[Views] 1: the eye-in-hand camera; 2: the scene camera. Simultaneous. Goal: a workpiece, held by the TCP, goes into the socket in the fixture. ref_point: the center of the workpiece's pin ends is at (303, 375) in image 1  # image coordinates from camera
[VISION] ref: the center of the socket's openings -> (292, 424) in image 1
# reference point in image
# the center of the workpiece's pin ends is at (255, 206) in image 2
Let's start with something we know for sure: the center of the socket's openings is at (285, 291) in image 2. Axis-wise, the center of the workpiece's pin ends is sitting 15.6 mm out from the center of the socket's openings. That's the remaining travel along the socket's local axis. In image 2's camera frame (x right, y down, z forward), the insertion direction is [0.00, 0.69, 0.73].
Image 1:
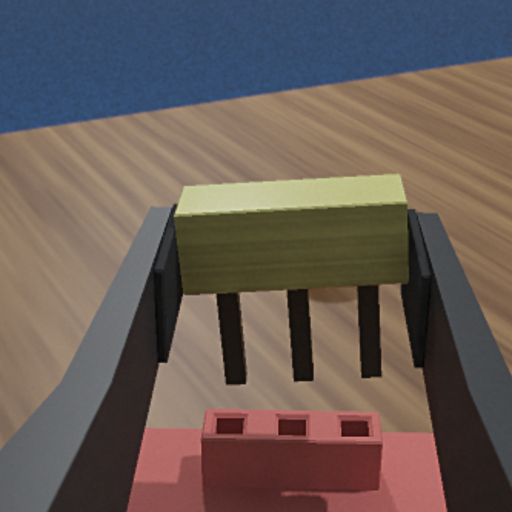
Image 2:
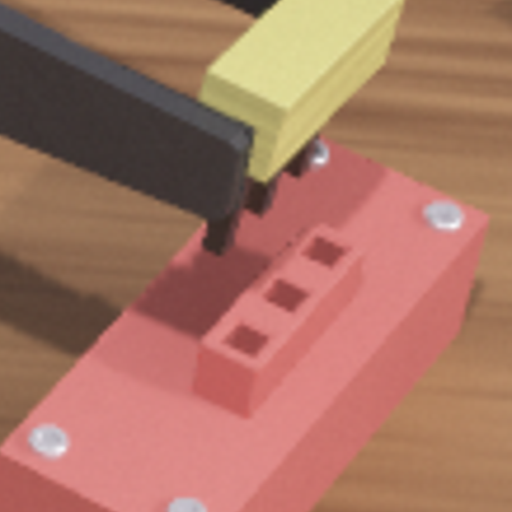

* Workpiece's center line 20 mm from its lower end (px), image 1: (296, 275)
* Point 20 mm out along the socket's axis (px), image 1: (294, 334)
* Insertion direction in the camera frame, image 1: [-0.03, 0.90, 0.43]
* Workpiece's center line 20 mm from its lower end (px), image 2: (285, 106)
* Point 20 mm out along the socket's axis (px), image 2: (306, 198)
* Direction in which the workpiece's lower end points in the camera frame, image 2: [-0.08, 0.72, 0.69]
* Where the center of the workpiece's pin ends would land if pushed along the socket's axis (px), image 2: (240, 279)
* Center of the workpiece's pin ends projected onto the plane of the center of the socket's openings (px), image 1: (301, 447)

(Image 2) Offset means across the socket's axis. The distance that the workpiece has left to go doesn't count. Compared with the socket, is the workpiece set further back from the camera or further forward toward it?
Further back

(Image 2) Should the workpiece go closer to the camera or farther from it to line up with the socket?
Closer

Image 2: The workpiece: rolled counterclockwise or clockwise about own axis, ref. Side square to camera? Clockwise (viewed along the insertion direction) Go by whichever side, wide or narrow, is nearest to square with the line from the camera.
Clockwise

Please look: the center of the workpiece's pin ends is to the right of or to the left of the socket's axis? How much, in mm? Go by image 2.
7.0 mm left

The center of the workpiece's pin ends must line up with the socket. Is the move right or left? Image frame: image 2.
Right

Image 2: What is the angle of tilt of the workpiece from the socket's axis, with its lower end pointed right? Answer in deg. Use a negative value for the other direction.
-3

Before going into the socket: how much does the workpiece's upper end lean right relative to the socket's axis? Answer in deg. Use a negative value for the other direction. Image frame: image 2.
3

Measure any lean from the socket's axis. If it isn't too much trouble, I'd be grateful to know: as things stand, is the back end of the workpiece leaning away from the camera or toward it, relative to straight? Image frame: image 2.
Away
